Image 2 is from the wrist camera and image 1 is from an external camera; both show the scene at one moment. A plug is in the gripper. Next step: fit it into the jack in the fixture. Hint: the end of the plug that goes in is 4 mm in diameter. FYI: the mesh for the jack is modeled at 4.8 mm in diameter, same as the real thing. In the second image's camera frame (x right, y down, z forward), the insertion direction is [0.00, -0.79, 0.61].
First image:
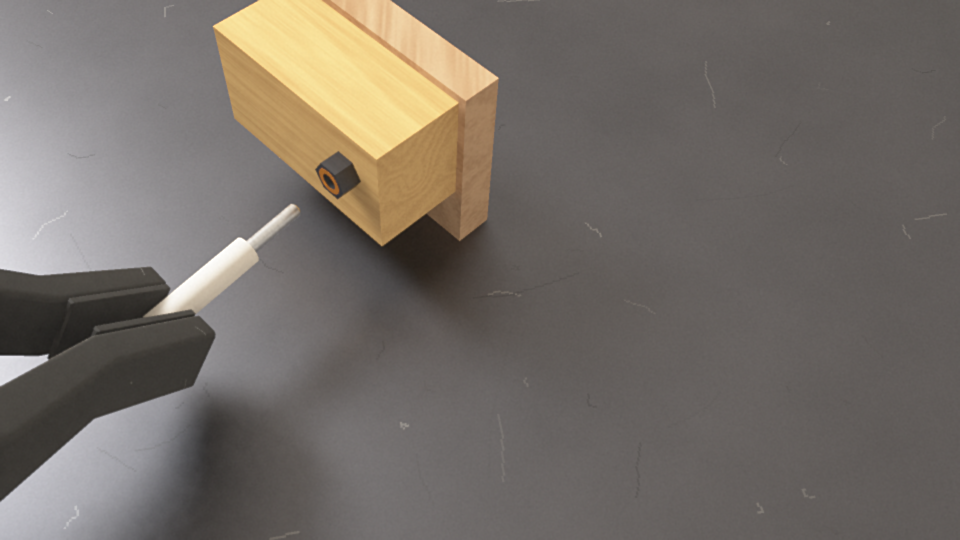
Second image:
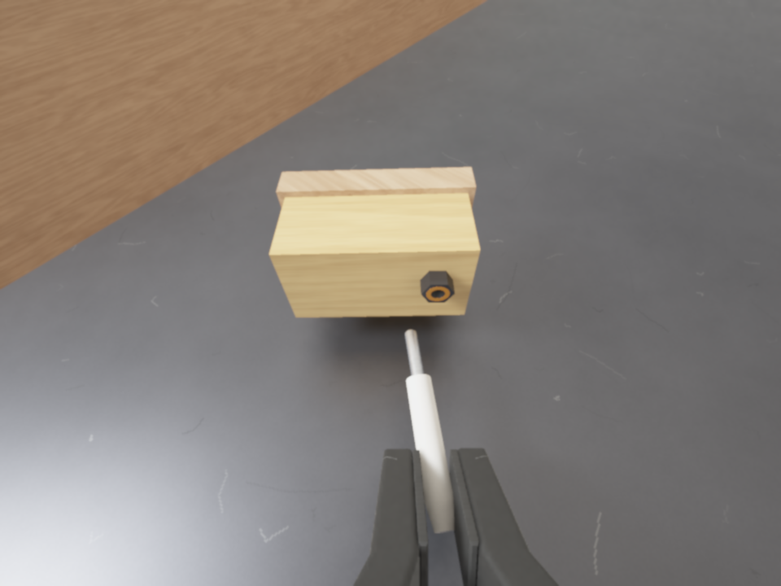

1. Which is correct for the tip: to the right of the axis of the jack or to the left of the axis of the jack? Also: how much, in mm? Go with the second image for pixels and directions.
Left, 10.2 mm
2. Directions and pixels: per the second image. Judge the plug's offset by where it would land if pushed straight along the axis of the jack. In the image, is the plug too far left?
Yes
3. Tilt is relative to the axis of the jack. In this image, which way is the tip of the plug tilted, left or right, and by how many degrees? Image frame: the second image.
Left, 6.2 degrees
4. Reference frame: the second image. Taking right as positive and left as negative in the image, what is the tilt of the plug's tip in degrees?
-6.2°
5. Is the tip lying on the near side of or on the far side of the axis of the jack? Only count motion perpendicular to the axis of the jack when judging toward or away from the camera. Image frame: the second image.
Far side
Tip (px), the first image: x=296, y=208
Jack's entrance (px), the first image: x=329, y=181
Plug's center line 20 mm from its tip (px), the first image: x=242, y=254
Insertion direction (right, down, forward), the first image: [0.70, -0.56, 0.44]
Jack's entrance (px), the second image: x=437, y=294
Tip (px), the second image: x=410, y=331
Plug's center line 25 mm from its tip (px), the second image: x=422, y=400
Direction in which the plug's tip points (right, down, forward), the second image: [-0.11, -0.79, 0.61]
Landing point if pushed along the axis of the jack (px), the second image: x=409, y=319
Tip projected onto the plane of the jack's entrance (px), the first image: x=312, y=198
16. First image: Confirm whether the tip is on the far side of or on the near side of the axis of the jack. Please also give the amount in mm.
Far side, 17.2 mm
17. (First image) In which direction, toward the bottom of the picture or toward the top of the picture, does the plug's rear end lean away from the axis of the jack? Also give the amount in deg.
Down, 5.0 deg
